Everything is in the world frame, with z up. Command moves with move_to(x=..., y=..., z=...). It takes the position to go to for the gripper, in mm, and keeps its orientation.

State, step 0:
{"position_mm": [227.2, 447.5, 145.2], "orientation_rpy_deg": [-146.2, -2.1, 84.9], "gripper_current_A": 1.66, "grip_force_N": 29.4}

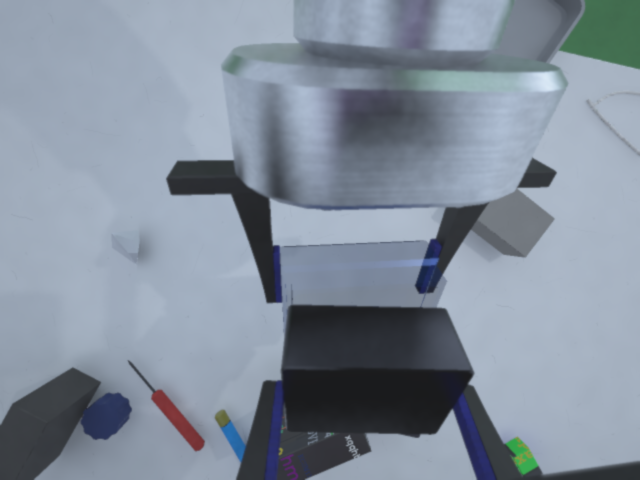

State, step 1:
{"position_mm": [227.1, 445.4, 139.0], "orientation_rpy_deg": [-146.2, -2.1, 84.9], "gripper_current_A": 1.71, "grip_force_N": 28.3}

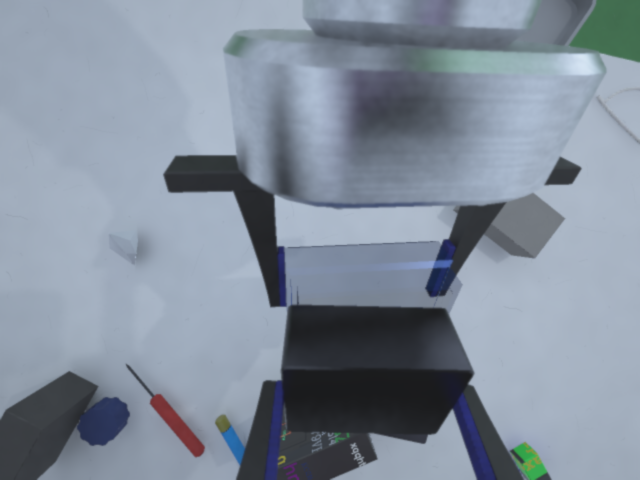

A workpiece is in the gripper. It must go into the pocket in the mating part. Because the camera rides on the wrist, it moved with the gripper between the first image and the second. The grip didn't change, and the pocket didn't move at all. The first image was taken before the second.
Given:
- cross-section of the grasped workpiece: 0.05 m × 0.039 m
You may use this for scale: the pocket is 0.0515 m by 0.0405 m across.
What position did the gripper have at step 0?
[227.2, 447.5, 145.2]
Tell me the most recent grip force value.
28.3 N
